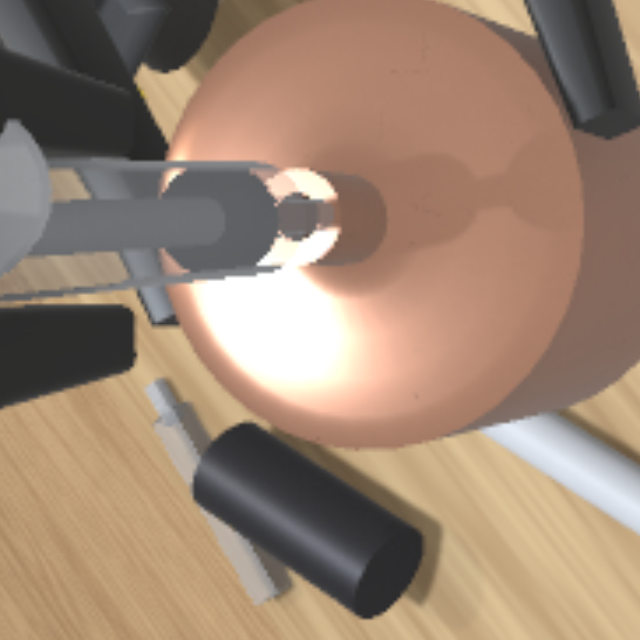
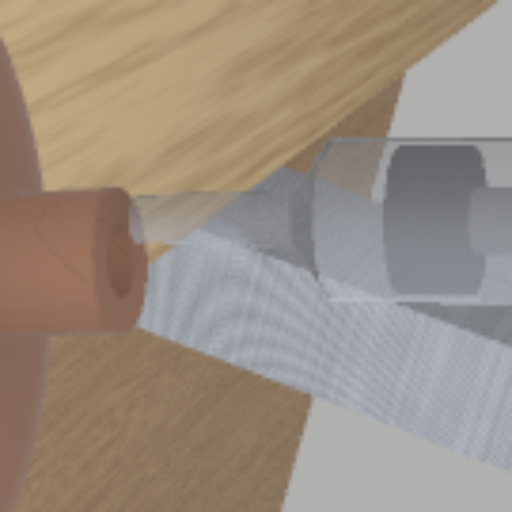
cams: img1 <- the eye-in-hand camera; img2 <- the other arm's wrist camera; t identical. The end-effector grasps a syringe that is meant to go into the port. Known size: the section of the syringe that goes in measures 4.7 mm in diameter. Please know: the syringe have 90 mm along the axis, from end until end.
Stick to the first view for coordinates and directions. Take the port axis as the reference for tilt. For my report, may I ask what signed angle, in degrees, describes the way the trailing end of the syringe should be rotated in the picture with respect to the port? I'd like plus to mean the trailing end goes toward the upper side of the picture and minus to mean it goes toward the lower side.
+2.8°
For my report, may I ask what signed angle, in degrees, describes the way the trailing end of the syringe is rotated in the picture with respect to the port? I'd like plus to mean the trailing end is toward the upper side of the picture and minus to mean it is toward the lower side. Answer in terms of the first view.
-2.8°
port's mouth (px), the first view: [296, 216]
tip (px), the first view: [320, 215]
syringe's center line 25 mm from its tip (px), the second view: [438, 220]
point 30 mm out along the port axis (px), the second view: [484, 247]
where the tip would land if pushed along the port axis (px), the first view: [323, 215]
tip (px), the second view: [136, 218]
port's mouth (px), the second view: [120, 260]
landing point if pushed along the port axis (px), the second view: [125, 219]
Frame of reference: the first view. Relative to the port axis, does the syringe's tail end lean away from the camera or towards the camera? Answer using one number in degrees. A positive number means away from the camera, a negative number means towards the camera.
1.4
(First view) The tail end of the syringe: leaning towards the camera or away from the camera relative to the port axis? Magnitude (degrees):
away, 1.4°
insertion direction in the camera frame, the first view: [0.31, -0.01, 0.95]
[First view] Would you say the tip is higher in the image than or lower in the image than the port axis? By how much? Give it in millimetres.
0 mm
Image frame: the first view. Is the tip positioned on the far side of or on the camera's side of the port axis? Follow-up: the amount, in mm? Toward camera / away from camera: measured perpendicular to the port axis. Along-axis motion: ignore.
camera's side, 4 mm
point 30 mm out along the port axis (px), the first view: [174, 209]
